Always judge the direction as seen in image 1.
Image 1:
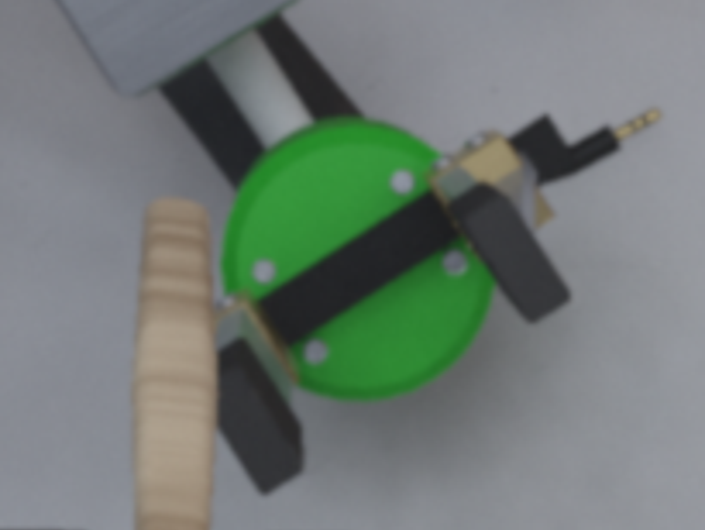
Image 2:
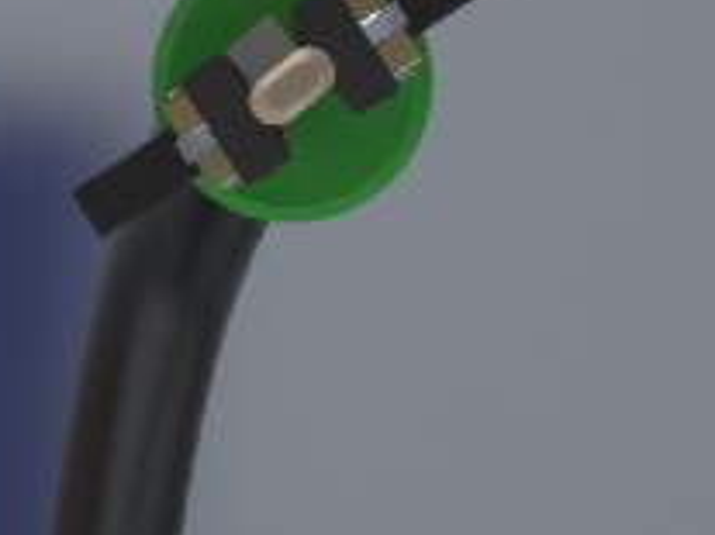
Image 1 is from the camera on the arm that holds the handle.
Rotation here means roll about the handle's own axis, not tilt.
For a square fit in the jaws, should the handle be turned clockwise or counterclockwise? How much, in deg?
Counterclockwise, 6°
